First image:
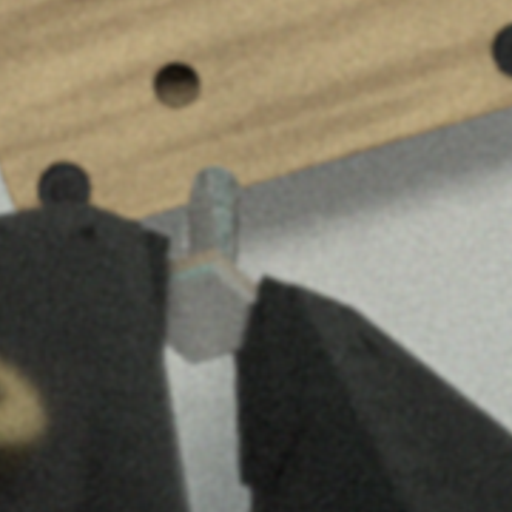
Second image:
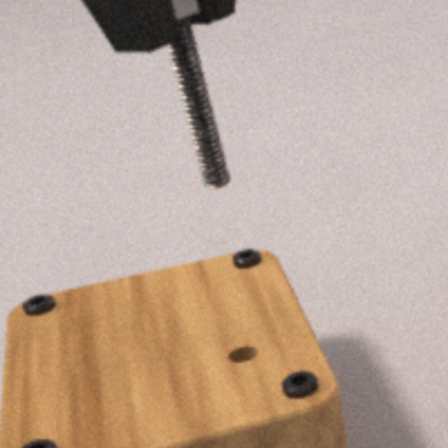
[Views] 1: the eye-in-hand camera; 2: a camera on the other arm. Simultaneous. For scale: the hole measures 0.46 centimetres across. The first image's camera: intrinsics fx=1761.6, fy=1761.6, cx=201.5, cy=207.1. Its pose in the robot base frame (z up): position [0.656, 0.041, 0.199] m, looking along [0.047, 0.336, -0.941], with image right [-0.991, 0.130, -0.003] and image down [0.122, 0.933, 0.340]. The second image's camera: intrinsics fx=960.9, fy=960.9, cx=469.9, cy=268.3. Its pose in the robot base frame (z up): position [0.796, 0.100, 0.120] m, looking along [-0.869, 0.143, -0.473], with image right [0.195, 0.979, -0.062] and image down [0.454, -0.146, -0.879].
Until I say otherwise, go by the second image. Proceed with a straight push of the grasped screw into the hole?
No. Swing the grasped screw's rear end 3° to the right, pivoting on its leading end. Move the grasped screw 1.5 mm to the left and 3.3 mm toward the viewer. Then push it straight in.
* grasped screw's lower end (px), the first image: (215, 188)
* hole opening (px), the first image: (176, 85)
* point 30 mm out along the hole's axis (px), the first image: (170, 191)
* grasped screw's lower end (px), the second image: (218, 183)
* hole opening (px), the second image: (242, 354)
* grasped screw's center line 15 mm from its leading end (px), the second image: (192, 85)
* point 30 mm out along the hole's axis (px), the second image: (205, 176)
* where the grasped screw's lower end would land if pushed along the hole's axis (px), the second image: (250, 341)
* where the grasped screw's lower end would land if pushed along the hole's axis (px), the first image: (214, 92)

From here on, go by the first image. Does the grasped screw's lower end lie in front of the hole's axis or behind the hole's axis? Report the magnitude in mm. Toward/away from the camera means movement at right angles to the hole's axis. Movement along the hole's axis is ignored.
0.6 mm behind
